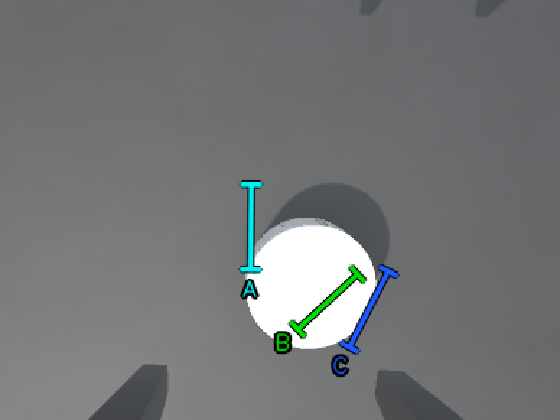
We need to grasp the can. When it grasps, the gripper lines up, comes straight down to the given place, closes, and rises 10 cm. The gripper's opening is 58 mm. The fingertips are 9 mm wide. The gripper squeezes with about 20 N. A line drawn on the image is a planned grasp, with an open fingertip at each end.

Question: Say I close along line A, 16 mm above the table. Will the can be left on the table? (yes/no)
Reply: yes
